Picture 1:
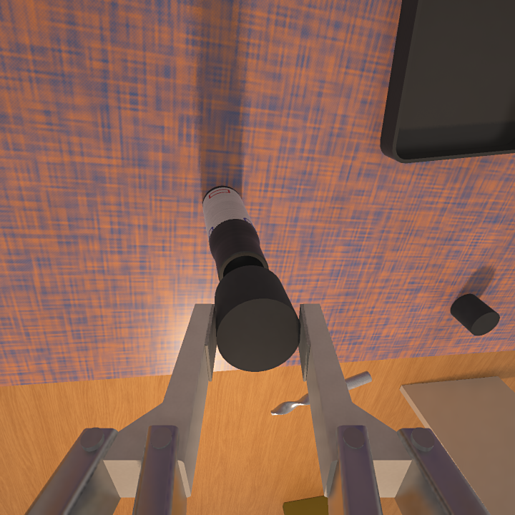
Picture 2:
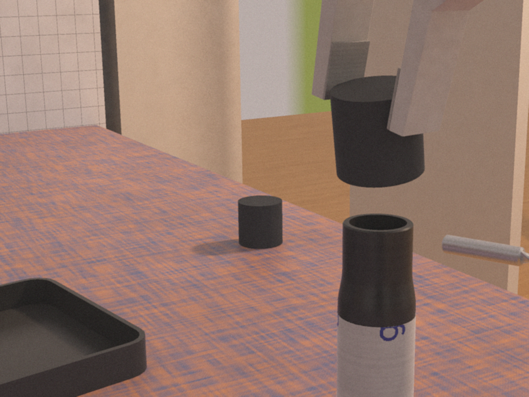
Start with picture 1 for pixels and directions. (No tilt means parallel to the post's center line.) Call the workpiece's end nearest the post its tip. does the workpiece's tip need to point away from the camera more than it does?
no
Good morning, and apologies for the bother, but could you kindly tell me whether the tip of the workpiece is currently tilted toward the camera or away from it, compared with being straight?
Away
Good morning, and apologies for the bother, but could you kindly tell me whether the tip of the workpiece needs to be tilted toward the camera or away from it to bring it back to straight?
Toward
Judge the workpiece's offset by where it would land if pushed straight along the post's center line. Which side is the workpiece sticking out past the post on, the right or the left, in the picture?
left
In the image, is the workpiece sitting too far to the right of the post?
No
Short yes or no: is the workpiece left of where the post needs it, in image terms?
Yes
